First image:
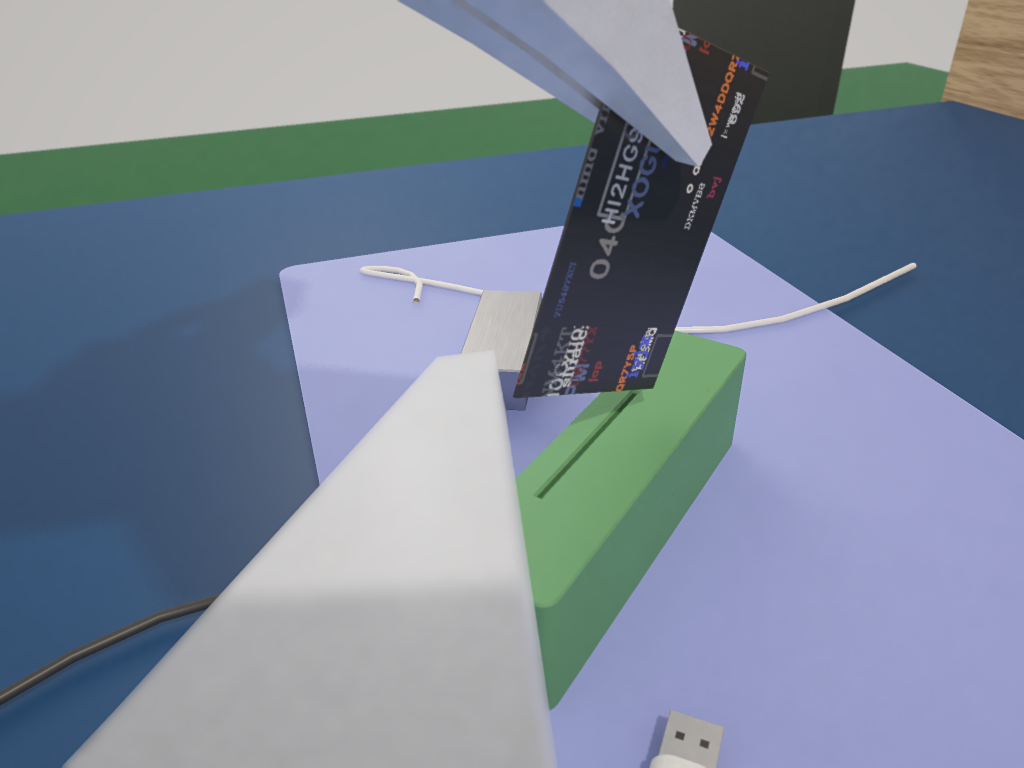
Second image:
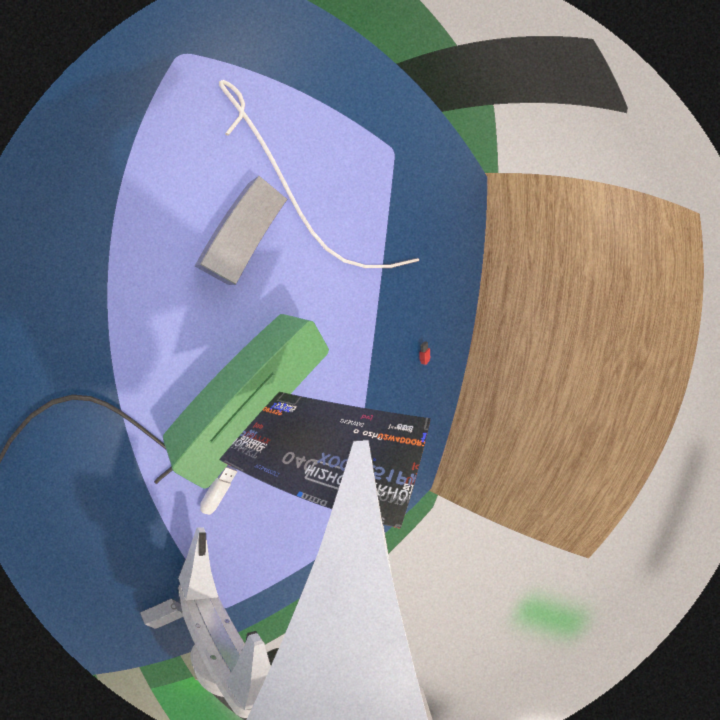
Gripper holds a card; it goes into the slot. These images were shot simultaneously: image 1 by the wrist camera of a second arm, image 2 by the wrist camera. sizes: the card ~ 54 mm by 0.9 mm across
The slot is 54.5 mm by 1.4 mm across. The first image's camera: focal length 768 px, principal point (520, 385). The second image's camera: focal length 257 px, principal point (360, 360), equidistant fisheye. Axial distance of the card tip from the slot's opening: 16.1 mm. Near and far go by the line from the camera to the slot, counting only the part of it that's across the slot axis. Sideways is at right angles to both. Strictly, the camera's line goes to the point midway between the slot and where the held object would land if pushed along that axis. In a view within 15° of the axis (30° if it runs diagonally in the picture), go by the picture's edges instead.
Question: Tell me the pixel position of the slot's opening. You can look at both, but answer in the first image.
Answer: (591, 438)

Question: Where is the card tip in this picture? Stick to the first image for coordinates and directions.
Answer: (589, 392)

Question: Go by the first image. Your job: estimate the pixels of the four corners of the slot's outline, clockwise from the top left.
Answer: (631, 392), (636, 393), (543, 494), (538, 492)

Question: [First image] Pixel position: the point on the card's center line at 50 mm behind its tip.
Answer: (653, 202)

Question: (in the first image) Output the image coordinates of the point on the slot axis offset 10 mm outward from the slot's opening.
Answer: (592, 408)

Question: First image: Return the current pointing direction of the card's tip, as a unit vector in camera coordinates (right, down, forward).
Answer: [-0.27, 0.90, 0.33]

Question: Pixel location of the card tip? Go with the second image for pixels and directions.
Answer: (251, 422)

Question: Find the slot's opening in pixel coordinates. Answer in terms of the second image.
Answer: (241, 407)

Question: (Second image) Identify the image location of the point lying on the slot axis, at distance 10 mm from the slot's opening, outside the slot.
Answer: (248, 415)

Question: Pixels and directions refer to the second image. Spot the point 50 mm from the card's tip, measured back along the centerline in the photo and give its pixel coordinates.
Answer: (335, 448)

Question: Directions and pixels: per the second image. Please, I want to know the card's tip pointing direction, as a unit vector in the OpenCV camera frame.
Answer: [-0.93, -0.10, 0.36]

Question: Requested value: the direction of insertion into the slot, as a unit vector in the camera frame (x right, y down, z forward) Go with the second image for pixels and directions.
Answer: [-0.74, -0.26, 0.63]

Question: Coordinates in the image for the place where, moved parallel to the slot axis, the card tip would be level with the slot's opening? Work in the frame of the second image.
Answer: (239, 410)

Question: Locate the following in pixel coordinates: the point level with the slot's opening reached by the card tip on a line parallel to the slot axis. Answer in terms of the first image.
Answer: (587, 442)

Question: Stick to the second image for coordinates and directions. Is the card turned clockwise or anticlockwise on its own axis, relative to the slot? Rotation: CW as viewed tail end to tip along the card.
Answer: Clockwise

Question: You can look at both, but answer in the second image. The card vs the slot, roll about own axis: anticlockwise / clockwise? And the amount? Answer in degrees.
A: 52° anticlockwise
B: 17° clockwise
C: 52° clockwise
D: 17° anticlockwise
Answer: B

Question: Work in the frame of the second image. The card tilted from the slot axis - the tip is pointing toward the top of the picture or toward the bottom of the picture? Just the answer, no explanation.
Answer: Down

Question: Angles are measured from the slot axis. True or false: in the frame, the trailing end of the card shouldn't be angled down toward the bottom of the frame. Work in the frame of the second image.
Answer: False

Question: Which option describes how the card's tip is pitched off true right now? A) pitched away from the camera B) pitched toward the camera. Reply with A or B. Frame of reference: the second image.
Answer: B

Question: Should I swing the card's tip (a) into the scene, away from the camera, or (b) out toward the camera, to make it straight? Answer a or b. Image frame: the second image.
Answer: a

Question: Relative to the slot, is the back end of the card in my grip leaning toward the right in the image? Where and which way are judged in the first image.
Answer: Yes

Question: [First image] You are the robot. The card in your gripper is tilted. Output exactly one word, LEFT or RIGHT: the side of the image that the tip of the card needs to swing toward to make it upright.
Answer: RIGHT

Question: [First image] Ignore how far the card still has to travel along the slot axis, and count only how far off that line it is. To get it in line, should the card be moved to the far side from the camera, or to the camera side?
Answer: To the far side from the camera, 2 mm.

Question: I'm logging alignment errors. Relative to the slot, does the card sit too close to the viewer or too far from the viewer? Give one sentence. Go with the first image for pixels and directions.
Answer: It sits too close to the viewer.

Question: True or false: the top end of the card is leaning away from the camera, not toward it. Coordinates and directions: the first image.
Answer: True

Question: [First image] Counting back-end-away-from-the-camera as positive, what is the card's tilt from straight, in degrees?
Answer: 14 degrees
